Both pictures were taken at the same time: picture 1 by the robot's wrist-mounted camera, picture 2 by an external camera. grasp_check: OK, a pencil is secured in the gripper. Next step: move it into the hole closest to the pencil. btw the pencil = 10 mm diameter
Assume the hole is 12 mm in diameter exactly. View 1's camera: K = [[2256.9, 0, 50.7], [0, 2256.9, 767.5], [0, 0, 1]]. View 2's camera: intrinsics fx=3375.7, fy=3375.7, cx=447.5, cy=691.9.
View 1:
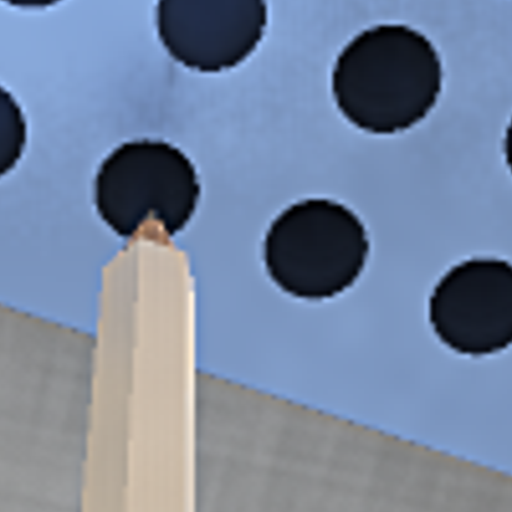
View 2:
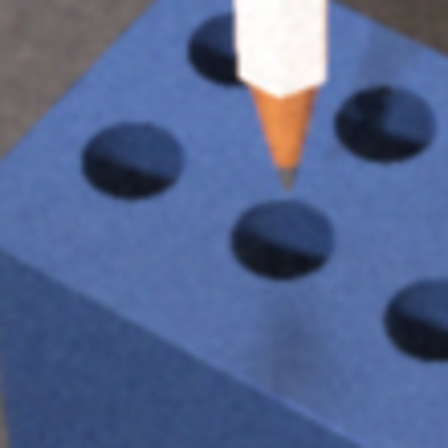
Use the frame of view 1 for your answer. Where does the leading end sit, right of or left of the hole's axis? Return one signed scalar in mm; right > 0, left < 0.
+0.7
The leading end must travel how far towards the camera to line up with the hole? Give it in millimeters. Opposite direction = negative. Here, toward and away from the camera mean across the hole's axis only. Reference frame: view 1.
-0.1
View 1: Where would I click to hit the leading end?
(151, 217)
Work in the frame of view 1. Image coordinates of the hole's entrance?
(146, 191)
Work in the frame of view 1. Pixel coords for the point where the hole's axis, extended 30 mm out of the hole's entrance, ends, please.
(143, 289)
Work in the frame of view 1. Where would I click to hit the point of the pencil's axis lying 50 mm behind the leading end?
(143, 403)
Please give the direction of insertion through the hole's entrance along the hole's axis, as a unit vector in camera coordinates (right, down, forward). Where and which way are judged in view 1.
[0.05, -0.55, 0.83]
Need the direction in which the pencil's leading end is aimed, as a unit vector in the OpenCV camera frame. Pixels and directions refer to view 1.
[0.05, -0.55, 0.84]
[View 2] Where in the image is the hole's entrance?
(282, 239)
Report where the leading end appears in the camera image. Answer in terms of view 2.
(287, 187)
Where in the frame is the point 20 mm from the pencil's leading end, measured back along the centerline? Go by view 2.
(283, 60)
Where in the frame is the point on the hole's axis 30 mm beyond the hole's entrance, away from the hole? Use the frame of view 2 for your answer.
(277, 53)
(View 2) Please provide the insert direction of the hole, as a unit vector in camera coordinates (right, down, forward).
[-0.02, 0.54, 0.84]
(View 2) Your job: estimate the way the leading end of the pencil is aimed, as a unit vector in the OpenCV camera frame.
[-0.02, 0.54, 0.84]
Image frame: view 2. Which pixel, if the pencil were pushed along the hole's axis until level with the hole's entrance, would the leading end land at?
(289, 240)
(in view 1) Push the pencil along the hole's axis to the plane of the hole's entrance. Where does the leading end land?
(152, 190)
